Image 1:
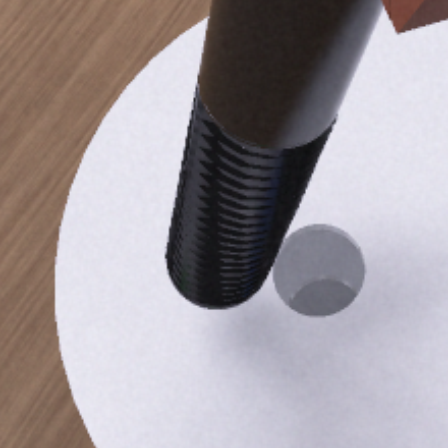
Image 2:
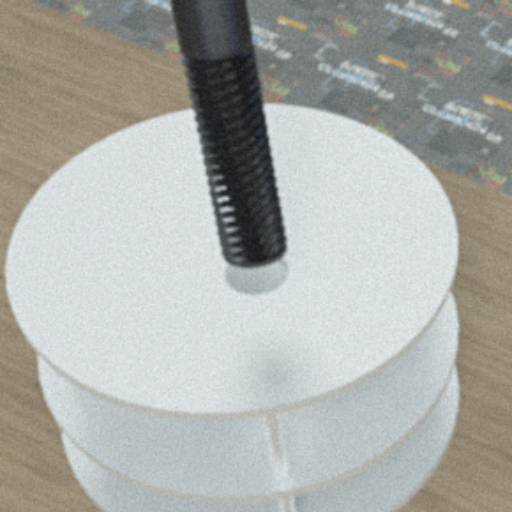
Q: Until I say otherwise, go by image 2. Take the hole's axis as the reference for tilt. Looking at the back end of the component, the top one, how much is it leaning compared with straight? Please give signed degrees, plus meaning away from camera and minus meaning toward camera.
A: +15°
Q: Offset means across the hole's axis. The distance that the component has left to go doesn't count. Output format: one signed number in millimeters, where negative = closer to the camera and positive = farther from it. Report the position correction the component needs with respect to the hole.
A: 19
